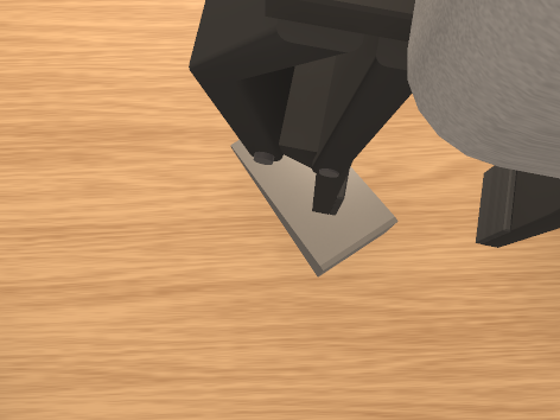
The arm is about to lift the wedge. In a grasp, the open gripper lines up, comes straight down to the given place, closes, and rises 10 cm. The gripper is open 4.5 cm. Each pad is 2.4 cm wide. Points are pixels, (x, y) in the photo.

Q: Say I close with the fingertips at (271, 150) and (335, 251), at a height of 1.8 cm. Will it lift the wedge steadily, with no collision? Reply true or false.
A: false
